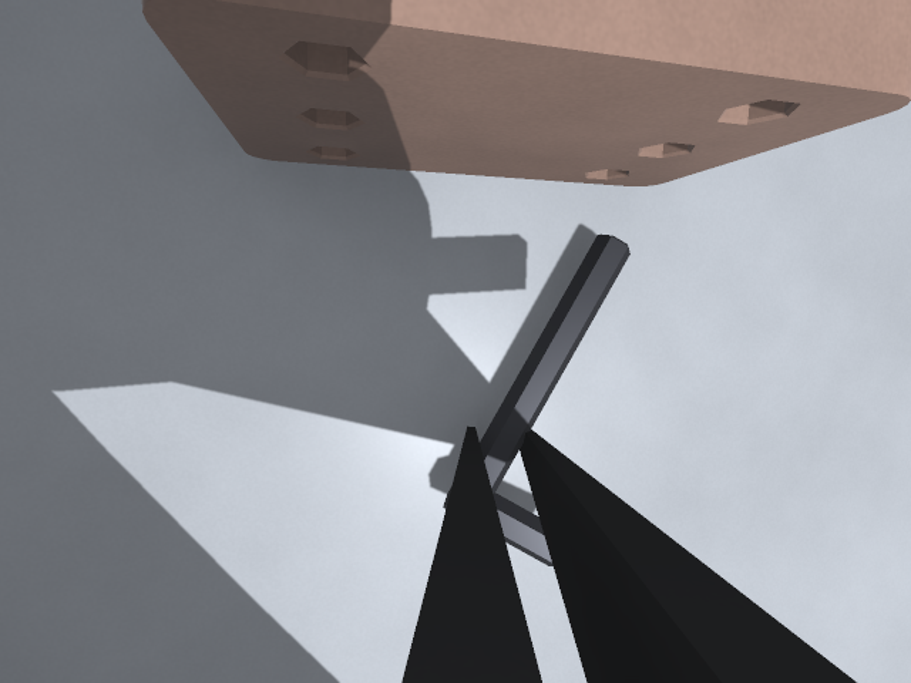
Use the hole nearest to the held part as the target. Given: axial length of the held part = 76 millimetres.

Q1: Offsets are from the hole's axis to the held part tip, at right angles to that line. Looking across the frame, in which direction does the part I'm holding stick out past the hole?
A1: To the right.
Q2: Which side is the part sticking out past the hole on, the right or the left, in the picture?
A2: right
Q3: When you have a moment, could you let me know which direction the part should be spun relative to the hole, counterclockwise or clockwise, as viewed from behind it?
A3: Clockwise
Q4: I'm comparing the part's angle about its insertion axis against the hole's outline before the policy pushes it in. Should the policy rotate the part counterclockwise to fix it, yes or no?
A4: No.
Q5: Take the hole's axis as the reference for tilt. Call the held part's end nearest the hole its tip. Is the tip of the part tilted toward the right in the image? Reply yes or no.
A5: yes
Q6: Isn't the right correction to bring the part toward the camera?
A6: Yes
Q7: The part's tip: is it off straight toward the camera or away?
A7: Away, by 15.4°.
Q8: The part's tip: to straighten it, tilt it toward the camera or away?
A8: Toward, by 15.4°.
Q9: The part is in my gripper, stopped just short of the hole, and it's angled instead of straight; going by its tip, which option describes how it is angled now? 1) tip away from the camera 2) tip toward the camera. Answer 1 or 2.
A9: 1
